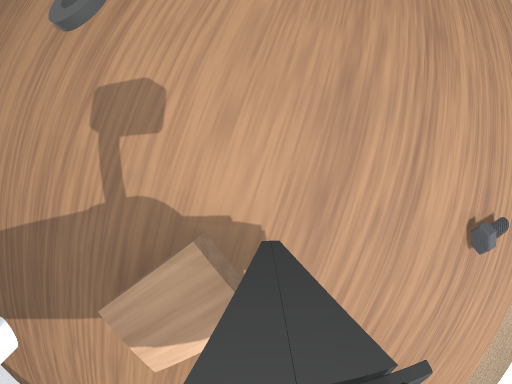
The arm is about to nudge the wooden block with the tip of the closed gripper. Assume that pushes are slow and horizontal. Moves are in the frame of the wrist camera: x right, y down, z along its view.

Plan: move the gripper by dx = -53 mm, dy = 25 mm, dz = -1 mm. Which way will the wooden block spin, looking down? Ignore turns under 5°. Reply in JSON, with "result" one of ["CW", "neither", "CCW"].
{"result": "CCW"}

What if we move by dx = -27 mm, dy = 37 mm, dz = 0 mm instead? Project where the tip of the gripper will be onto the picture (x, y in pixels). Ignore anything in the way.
[223, 303]

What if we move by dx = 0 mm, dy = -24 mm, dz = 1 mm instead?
[270, 199]

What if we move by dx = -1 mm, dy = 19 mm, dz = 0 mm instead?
[267, 276]

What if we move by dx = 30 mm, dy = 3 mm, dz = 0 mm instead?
[323, 247]

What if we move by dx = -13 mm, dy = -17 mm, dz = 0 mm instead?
[245, 212]

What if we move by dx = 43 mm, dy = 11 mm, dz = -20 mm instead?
[358, 270]
